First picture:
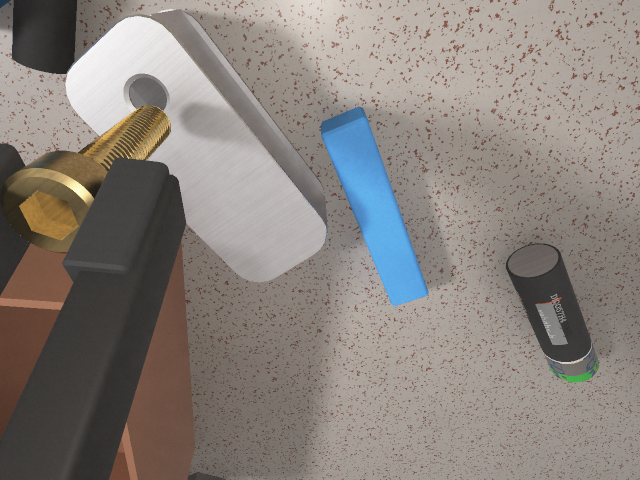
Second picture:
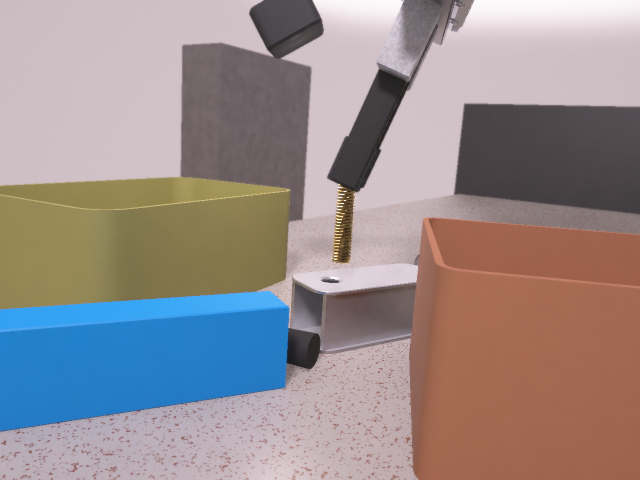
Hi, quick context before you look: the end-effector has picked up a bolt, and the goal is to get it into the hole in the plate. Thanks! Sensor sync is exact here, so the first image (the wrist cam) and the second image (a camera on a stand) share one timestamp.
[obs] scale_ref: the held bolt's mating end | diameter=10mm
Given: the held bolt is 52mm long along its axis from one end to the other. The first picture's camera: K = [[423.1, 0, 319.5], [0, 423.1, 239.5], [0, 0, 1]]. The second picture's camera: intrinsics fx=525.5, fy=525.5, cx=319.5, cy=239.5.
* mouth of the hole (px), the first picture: (146, 97)
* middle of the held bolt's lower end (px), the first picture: (152, 123)
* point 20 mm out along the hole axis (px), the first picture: (118, 116)
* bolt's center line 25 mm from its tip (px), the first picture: (115, 157)
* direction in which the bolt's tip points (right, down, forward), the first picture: [-0.02, -0.52, 0.85]
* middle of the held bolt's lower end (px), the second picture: (340, 261)
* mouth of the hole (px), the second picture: (330, 279)
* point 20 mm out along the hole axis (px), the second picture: (333, 241)
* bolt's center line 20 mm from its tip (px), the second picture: (343, 223)
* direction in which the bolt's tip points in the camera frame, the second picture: [-0.07, 0.98, 0.19]
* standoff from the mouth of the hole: 9.2 mm
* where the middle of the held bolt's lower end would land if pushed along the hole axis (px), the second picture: (339, 278)
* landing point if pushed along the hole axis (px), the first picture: (163, 114)

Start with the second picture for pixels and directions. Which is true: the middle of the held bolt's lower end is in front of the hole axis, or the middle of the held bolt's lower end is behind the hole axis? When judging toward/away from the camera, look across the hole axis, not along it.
behind

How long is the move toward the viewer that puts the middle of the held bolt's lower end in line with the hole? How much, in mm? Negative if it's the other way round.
3.6

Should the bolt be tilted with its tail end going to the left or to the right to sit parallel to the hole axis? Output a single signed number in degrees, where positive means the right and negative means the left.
0
